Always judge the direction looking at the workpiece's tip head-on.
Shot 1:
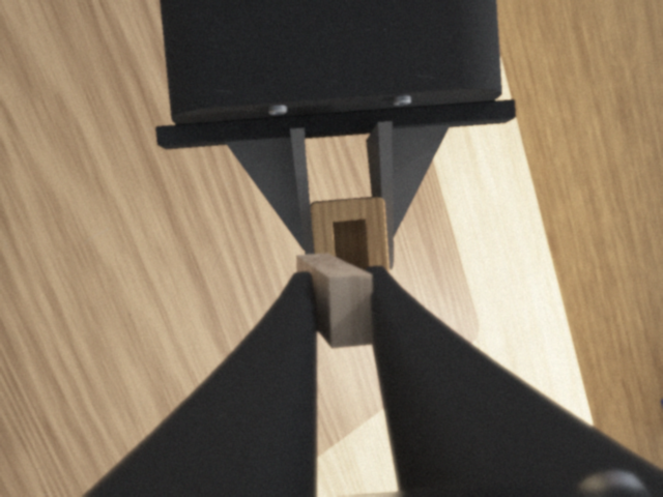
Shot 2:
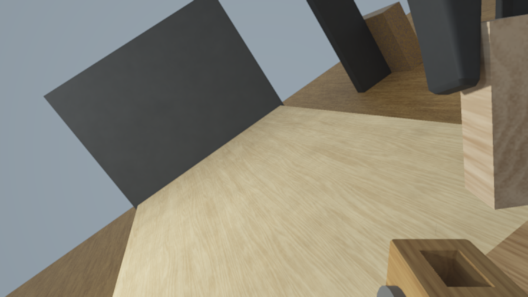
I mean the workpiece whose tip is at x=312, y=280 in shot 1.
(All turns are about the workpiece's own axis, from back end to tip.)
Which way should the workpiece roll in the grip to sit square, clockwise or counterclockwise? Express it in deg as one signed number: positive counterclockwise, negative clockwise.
-3
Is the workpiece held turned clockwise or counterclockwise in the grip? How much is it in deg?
Counterclockwise, 3 degrees
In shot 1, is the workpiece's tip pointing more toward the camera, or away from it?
Away
